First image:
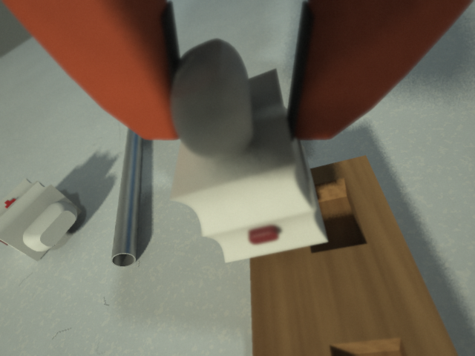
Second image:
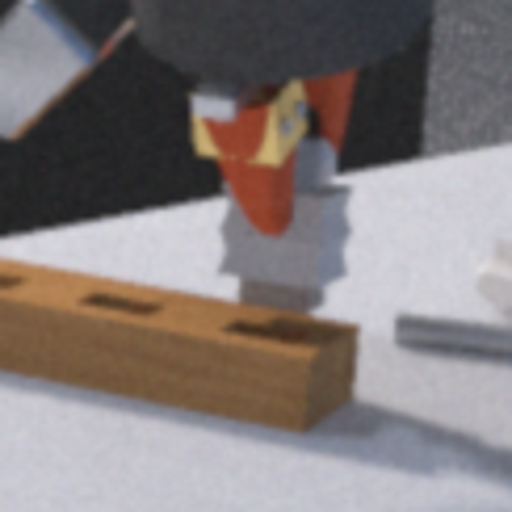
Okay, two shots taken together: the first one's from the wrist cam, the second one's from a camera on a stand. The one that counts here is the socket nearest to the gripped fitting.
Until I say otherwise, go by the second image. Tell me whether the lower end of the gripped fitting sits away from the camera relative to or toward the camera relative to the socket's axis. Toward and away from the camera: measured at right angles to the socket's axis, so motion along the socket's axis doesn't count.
away

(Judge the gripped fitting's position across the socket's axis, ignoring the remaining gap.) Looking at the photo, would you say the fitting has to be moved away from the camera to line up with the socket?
No

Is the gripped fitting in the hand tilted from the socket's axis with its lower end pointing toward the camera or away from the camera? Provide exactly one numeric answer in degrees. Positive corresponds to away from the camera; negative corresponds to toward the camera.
-3

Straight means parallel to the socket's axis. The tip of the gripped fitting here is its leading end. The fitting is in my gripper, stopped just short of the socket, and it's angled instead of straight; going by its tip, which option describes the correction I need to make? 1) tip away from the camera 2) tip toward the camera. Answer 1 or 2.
1

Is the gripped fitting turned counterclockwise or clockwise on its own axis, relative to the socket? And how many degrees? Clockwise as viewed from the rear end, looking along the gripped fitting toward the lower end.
0°

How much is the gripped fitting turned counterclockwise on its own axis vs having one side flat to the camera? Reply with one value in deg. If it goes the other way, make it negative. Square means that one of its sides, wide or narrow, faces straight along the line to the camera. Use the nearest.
-21

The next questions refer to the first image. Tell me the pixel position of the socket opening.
(329, 212)

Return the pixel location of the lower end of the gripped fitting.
(278, 218)

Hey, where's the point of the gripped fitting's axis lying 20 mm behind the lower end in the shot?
(250, 165)

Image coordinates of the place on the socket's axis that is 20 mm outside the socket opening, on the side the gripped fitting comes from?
(316, 156)

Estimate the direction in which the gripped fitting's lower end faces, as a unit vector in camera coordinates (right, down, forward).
[0.38, 0.63, 0.67]

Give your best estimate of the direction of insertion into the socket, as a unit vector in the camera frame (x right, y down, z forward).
[0.33, 0.66, 0.67]

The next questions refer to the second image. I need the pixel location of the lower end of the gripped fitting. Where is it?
(280, 305)

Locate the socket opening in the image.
(266, 332)

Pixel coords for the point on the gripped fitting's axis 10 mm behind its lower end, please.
(283, 266)

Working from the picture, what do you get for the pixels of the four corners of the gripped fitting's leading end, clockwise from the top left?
(239, 303), (255, 296), (322, 306), (306, 314)

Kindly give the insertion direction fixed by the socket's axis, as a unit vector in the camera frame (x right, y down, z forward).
[-0.05, 0.97, 0.23]

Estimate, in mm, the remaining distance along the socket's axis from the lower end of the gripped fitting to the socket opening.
3.9 mm

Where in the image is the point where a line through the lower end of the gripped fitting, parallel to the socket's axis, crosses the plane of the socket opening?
(279, 320)

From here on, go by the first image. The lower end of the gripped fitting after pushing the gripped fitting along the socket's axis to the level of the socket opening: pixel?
(282, 226)
